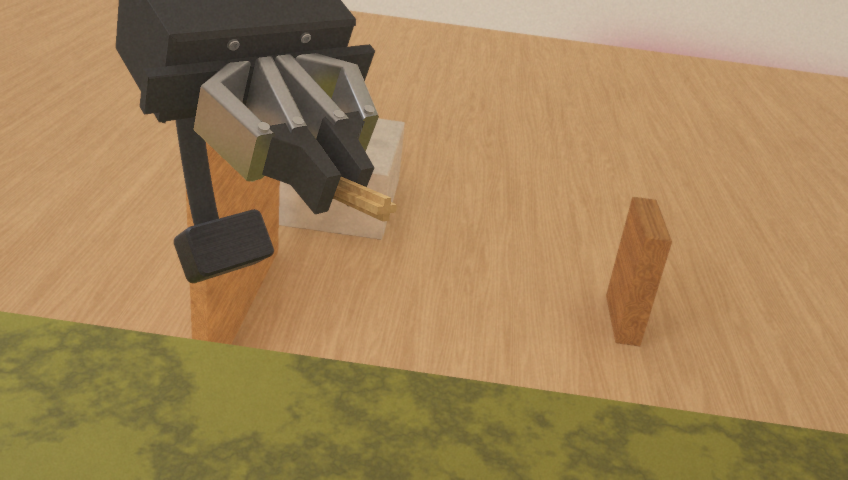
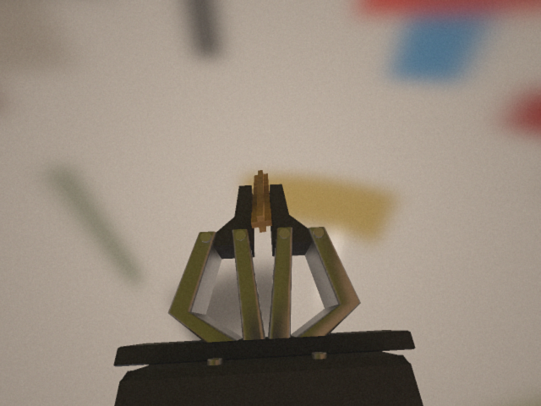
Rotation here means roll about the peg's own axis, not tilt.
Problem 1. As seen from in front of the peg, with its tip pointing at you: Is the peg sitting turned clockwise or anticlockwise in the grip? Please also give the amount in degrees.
Clockwise, 7°

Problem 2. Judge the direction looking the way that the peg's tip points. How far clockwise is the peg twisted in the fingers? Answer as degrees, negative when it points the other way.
-7

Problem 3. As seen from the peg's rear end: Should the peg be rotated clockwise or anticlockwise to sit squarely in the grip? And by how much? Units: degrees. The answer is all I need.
Clockwise, 7°

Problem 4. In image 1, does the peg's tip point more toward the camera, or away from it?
Toward
